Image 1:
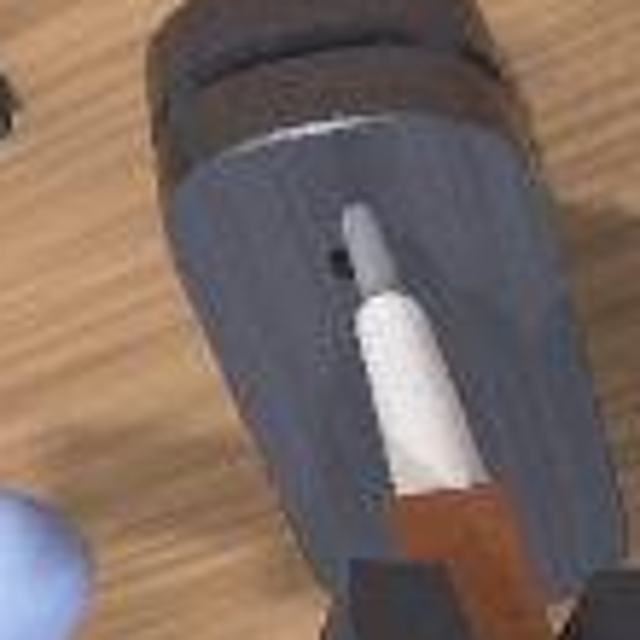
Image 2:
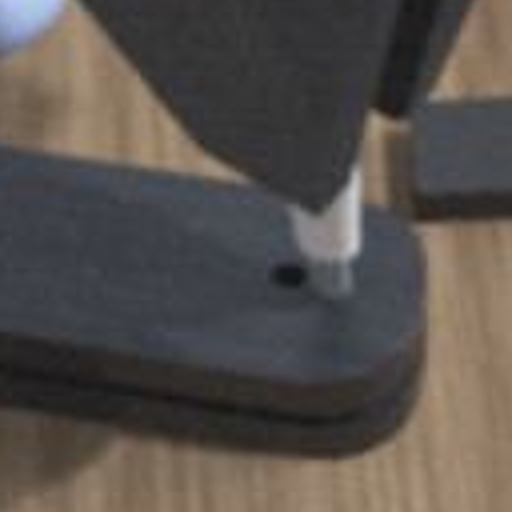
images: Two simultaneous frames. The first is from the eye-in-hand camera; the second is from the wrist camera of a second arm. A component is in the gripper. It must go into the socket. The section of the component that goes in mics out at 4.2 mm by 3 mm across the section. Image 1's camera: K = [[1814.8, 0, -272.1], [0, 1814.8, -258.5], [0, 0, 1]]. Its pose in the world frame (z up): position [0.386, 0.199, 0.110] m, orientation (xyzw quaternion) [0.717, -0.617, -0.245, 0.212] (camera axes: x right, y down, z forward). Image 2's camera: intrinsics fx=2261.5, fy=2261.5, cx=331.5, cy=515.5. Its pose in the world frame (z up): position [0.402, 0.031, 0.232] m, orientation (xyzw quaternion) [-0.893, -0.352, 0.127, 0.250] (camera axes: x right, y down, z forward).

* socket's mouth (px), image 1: (354, 263)
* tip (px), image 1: (358, 215)
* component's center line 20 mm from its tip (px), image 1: (431, 450)
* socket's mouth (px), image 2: (288, 275)
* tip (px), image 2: (333, 291)
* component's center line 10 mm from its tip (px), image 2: (328, 242)
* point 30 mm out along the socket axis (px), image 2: (270, 105)
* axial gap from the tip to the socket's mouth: 0.2 mm
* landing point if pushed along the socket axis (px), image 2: (333, 292)
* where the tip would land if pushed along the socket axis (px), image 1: (358, 213)
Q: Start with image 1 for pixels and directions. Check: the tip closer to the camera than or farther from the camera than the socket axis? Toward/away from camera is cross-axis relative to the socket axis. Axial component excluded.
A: closer
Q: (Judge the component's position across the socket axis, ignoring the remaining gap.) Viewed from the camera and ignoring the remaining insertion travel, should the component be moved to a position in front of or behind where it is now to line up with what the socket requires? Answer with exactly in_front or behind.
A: behind
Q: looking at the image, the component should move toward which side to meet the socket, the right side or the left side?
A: the left side
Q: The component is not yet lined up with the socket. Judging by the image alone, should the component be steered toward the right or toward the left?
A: Toward the left
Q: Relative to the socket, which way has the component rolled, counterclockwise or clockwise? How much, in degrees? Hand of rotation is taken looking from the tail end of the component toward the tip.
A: Can't tell exactly from this view: somewhere between 8° clockwise and 21° counterclockwise. A closer look or another angle would help.
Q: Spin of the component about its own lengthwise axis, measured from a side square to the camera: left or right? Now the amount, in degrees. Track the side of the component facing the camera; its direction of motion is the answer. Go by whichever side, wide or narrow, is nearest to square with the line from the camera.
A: Unclear from this view: probably between 35° left and 6° right. A closer look or another angle would help.
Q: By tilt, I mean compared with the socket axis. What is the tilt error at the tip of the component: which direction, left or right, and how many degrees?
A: Left, 3°
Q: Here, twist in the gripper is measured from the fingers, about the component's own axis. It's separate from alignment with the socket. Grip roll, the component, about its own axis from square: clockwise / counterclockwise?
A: counterclockwise
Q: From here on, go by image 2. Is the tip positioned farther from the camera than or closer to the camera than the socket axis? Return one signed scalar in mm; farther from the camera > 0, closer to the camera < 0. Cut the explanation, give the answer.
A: -3.3
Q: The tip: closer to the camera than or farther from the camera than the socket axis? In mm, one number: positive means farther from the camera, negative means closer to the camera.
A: -3.3
